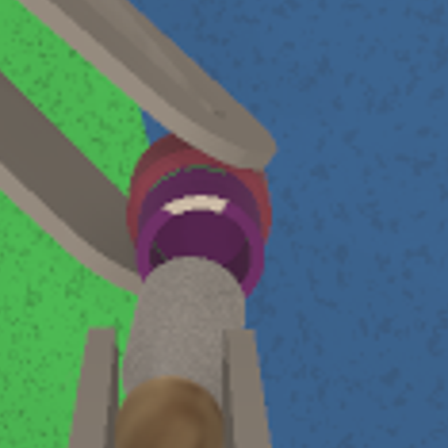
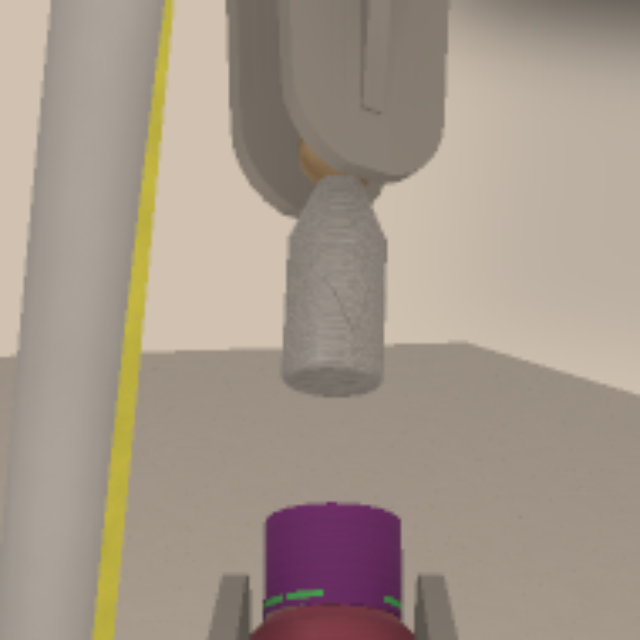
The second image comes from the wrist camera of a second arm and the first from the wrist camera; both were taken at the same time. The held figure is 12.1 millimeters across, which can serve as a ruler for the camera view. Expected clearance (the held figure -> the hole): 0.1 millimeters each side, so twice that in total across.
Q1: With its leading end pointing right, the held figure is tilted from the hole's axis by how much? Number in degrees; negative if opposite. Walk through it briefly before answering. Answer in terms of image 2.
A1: Leading end at [331, 382]
20 mm back along its center line: [338, 228]
If it were straight, that would be at [332, 233]
The difference has a component of 5.7 px right
At about 8.1 px/mm, that's 5.7 / 8.1 = 0.7 mm
Its tail end leans asin(0.7 / 20) = 2° that way, so its leading end points left
Answer: -2
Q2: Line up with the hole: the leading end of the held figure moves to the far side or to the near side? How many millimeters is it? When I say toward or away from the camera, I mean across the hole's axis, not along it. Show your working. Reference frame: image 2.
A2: Image 2: leading end at [331, 382], hole at [333, 523]
Image 1: leading end at [191, 305], hole at [200, 256]
Let g be the gap along the axis, d the offset away from image 2's camera, and s the offset to the right in image 2
s ≈ -0.2 mm
In image 2 it looks 16.6 mm out along the axis: 0.96 g - 0.29 d = 16.6
In image 1 it looks -1.1 mm across the axis (right is positive): 0.83 d - 0.56 s = -1.1
Solving: g = 16.9 mm, d = -1.5 mm
Answer: far side, 1.5 mm
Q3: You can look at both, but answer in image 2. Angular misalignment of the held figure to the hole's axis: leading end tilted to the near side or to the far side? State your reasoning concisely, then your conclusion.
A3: Leading end at [331, 382]
20 mm back along its center line: [338, 228]
If it were straight, that would be at [332, 233]
The difference has a component of 5.1 px to the near side
At about 3.76 px/mm, that's 5.1 / 3.76 = 1.4 mm
Its tail end leans asin(1.4 / 20) = 4° that way, so its leading end points to the far side
Answer: far side
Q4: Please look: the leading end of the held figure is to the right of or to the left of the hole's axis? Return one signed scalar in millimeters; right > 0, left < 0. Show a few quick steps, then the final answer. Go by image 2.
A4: Leading end at [331, 382], hole at [333, 523]
Gap along the axis ≈ 16.9 mm
Pushed straight in, it lands at [331, 519]
Its miss has a component of 1.8 px left
Scale that way ≈ 8.69 px/mm
Offset = 1.8 / 8.69 = 0.2 mm
Answer: -0.2
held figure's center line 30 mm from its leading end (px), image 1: [170, 429]
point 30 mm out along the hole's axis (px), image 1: [203, 364]
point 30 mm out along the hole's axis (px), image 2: [333, 288]
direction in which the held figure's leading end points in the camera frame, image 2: [-0.04, 0.94, -0.33]
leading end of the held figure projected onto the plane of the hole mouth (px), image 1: [190, 249]
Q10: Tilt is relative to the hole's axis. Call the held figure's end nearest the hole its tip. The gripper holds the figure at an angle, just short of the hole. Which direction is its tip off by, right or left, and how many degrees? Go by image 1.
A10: Right, 4 degrees
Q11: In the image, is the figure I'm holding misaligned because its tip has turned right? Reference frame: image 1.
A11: Yes
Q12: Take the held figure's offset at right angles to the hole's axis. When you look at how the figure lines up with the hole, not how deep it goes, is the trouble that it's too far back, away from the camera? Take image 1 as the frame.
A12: No
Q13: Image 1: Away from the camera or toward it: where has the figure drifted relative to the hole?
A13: Toward it
